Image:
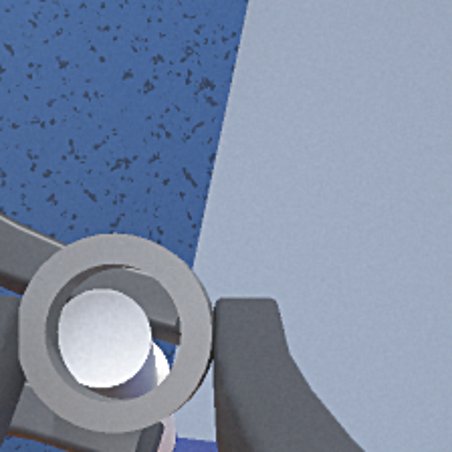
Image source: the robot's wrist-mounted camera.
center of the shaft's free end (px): (101, 337)
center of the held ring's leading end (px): (122, 333)
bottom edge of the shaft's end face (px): (100, 387)
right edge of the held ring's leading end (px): (216, 333)
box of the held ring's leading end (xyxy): [30, 239, 216, 427]
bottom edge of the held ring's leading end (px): (123, 427)
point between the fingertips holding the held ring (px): (119, 337)
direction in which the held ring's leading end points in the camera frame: [0.11, 0.03, 0.99]
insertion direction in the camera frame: [-0.01, 0.21, 0.98]
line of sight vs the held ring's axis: 10°

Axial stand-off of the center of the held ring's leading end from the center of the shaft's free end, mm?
Hard to tell from nearly end-on: about 0 to 9 mm. A side view would settle it.
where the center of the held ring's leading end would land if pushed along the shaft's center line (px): (123, 337)
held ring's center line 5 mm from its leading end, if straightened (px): (119, 325)

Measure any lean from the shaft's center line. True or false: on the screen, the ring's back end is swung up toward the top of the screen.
False

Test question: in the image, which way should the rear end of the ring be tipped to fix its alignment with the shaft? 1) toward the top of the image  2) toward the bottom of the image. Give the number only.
1

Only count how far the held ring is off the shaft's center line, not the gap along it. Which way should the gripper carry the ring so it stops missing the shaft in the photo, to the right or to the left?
It should carry it to the left.

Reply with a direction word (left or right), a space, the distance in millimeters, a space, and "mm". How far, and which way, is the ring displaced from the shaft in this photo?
right 2.7 mm

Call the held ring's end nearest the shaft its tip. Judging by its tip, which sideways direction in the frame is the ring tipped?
Right

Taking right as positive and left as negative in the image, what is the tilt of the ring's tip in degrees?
6°
